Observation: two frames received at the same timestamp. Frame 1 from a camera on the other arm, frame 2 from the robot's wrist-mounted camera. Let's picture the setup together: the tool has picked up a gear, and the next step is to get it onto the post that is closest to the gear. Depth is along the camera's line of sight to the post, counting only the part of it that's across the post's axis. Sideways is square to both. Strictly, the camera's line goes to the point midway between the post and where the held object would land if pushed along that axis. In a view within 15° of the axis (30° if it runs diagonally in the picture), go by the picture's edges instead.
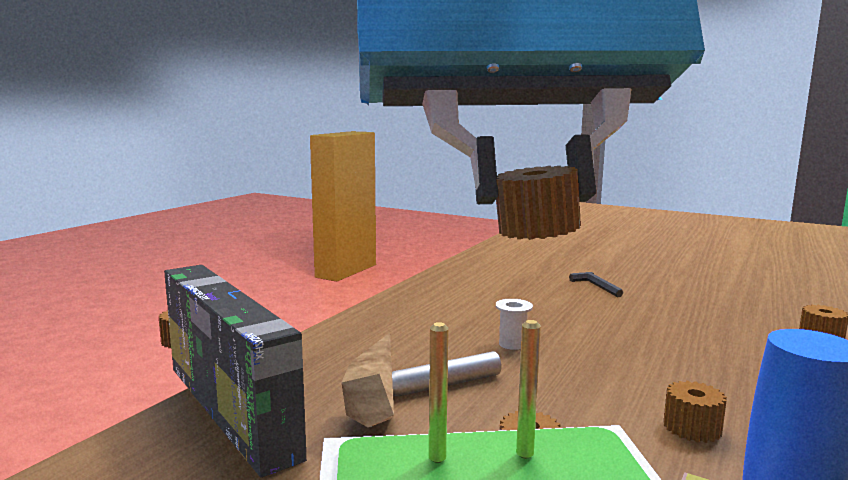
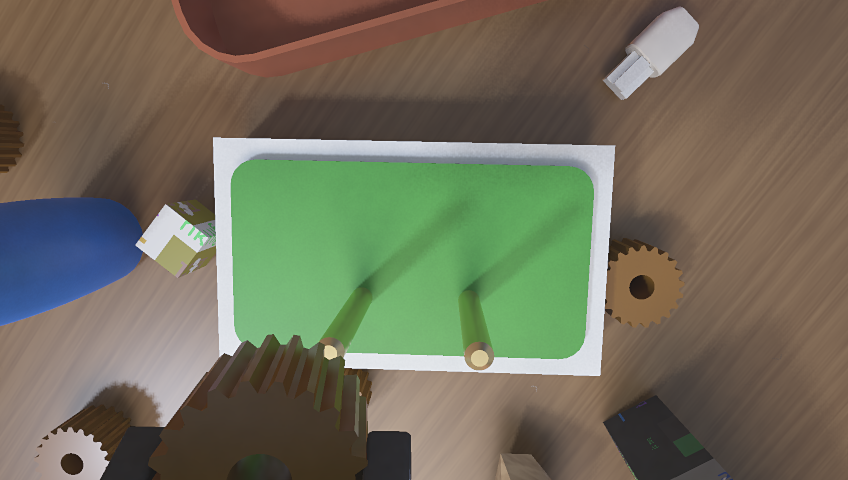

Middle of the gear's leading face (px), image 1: x=539, y=228
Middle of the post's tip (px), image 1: x=531, y=321
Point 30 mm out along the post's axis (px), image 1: x=534, y=254
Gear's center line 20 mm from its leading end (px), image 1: x=535, y=180
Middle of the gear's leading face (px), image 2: x=281, y=417
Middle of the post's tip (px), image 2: x=328, y=353
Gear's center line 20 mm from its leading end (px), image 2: x=263, y=472
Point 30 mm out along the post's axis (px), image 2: x=300, y=400
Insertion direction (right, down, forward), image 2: [0.03, -0.14, 0.99]
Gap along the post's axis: 41.2 mm
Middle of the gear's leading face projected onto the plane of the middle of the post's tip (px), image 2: x=324, y=348
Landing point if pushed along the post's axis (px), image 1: x=534, y=322
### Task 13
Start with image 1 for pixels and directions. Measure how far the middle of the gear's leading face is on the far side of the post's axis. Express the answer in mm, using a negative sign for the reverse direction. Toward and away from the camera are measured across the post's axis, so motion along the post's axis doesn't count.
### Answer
-1.2
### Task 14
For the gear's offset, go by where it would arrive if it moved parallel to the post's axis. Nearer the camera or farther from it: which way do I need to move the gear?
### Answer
Farther from it.
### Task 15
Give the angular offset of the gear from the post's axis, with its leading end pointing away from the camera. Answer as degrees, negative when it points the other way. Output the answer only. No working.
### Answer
2
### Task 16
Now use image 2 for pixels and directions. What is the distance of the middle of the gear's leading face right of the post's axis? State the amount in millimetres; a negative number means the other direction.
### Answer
-1.6
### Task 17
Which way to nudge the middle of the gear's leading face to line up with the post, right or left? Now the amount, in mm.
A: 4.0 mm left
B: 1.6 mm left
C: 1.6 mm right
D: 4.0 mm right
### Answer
C
